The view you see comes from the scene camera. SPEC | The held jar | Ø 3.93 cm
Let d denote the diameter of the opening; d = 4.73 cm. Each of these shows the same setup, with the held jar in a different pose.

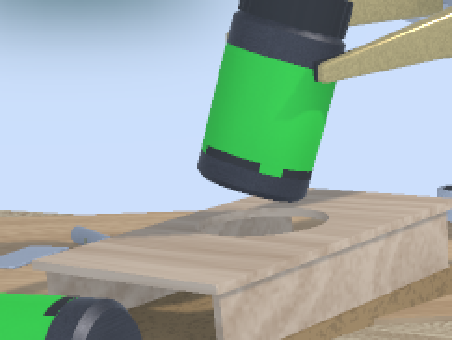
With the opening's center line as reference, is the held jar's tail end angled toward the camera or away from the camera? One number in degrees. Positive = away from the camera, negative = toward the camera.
0
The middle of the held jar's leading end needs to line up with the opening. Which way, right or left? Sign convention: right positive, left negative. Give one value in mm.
+3
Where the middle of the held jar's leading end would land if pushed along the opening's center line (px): (253, 219)

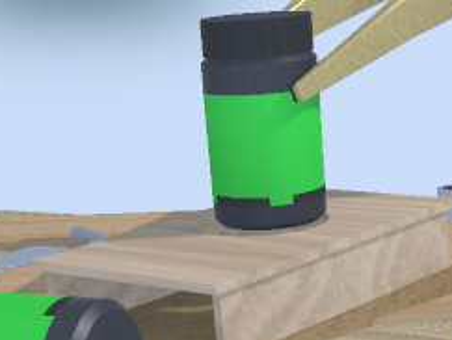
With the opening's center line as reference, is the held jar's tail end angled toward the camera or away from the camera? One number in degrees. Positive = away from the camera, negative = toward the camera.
0
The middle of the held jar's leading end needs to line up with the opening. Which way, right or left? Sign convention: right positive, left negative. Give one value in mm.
-3
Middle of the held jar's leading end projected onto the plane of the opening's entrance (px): (271, 219)

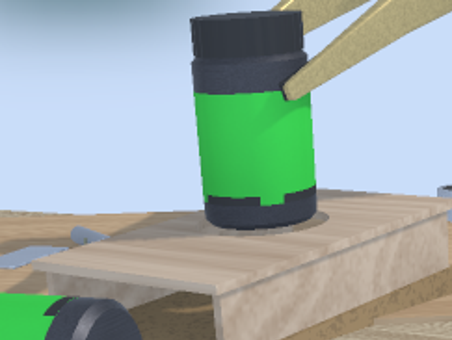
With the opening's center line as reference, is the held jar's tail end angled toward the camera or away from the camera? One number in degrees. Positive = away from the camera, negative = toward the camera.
0
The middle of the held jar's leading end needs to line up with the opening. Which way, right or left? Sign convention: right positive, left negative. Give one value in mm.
0
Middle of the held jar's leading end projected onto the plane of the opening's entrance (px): (262, 221)

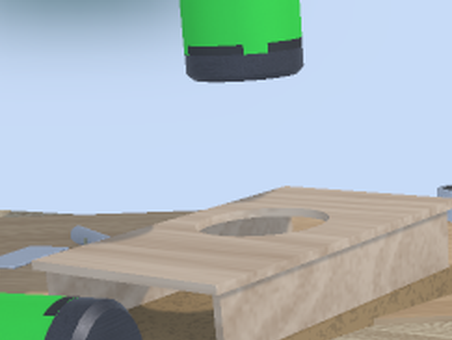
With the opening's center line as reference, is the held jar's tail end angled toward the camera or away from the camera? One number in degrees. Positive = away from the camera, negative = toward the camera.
0
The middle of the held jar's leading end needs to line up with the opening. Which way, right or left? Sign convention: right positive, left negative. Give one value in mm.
+2
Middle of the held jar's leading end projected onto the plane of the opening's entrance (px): (257, 223)

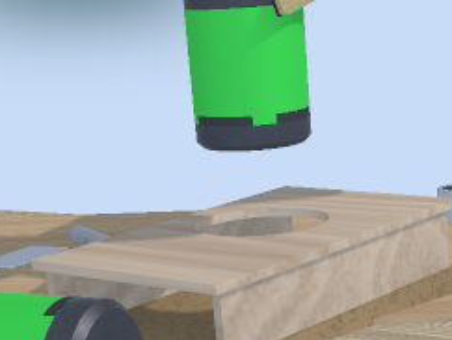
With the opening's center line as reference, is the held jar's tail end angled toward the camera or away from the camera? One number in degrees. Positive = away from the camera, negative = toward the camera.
0
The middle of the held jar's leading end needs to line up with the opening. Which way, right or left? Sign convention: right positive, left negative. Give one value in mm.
+1
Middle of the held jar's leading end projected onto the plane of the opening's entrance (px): (260, 222)

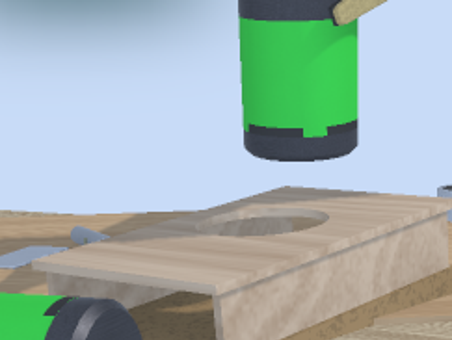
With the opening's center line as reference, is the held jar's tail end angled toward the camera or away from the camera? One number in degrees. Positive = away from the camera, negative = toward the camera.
-3
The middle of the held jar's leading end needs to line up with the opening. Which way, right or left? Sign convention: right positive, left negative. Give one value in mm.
-15
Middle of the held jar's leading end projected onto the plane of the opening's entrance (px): (305, 218)

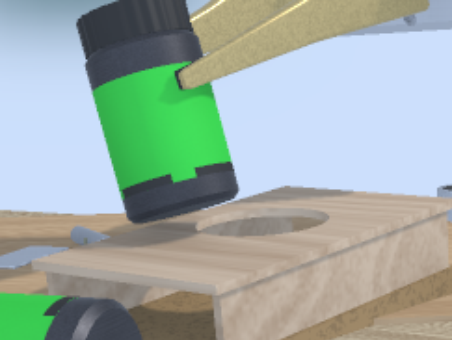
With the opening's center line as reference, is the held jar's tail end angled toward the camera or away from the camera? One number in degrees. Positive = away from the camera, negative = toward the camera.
+14
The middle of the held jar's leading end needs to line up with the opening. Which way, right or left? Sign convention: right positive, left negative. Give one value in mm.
+26
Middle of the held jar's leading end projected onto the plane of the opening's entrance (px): (187, 232)
